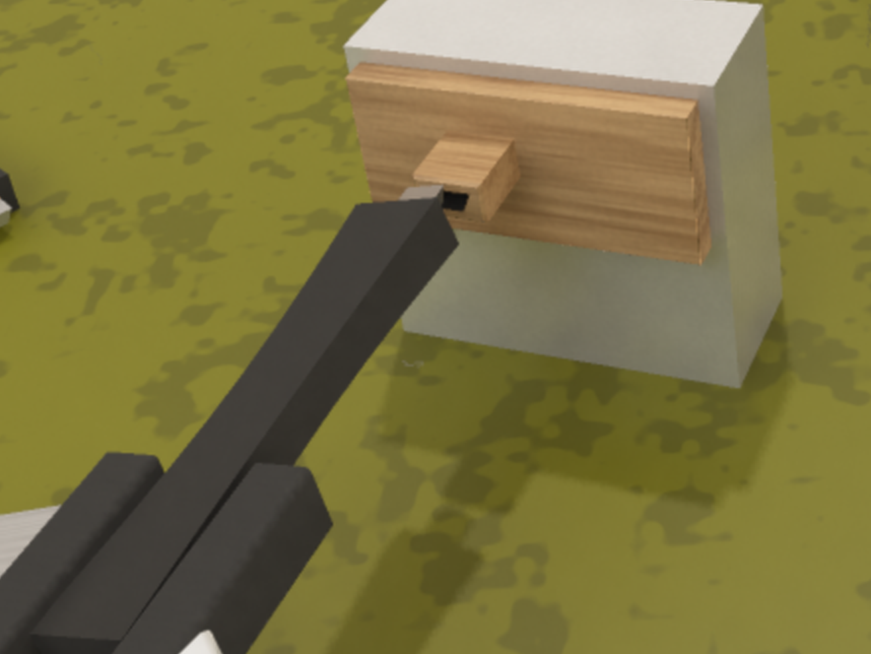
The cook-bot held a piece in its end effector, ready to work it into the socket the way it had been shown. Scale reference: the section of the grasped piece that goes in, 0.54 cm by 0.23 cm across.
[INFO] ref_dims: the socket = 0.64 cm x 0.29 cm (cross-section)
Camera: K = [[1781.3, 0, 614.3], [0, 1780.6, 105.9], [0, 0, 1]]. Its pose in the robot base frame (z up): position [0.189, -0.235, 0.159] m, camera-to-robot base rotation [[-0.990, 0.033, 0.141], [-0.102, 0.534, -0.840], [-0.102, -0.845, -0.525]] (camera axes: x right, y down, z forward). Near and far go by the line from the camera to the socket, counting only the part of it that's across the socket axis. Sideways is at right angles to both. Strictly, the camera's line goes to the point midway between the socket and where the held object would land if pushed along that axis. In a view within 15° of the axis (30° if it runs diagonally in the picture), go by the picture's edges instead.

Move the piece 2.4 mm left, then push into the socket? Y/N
No. That move goes the wrong way. Tilt the piece's rear end 2.1 deg toward the camera, pivoting on its tip. Turn it 13.9 deg clockwise, as seen from its rear end. Shift the piece 2.4 mm right. Then slide it straight in.
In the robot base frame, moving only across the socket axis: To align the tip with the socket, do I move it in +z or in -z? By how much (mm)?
-z, 1.9 mm
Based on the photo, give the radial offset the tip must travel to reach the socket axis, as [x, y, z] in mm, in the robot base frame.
[-1.5, 0.4, -1.9]
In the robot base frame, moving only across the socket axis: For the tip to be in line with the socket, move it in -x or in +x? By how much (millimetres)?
-x, 1.5 mm
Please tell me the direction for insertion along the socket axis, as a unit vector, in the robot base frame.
[-0.26, -0.97, 0.00]
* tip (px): (429, 193)
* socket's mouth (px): (448, 200)
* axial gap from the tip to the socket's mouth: 1.5 mm
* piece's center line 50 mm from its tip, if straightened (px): (211, 473)
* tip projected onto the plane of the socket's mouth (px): (434, 186)
